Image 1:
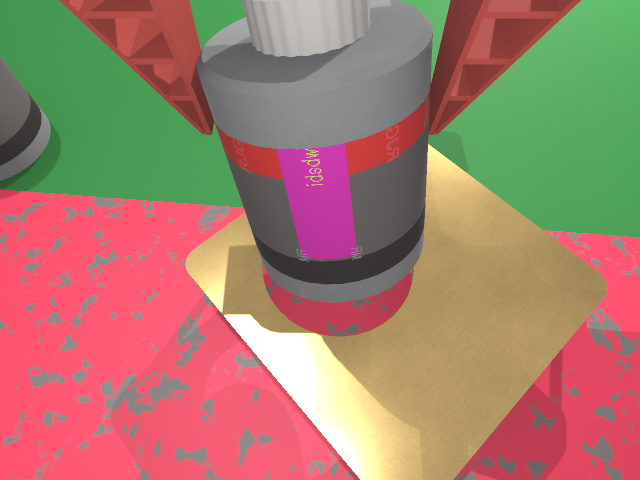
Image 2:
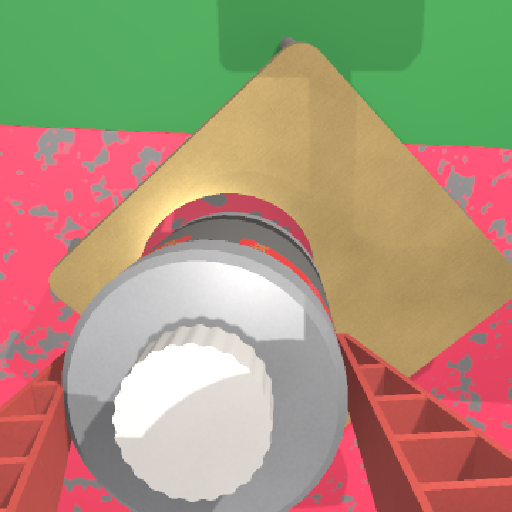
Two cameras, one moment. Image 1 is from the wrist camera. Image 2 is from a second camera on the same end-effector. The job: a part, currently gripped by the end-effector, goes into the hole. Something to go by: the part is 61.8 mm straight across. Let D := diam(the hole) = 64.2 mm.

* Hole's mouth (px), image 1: (337, 261)
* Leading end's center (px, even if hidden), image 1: (340, 240)
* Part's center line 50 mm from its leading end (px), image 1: (324, 124)
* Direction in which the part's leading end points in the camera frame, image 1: [0.14, 0.71, 0.69]
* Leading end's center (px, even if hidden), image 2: (232, 302)
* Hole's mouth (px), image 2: (227, 275)
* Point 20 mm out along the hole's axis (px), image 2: (230, 304)
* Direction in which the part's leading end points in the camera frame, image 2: [0.09, -0.04, 0.99]
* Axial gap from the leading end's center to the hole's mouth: 18.9 mm
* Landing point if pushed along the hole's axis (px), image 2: (228, 275)
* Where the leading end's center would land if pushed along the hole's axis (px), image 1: (339, 261)
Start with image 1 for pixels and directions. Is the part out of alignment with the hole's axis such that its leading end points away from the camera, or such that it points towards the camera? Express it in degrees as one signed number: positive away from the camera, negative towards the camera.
-16
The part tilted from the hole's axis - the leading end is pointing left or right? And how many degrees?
Right, 9 deg
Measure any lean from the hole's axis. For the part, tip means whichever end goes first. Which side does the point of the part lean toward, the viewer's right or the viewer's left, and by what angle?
The viewer's right, 9°
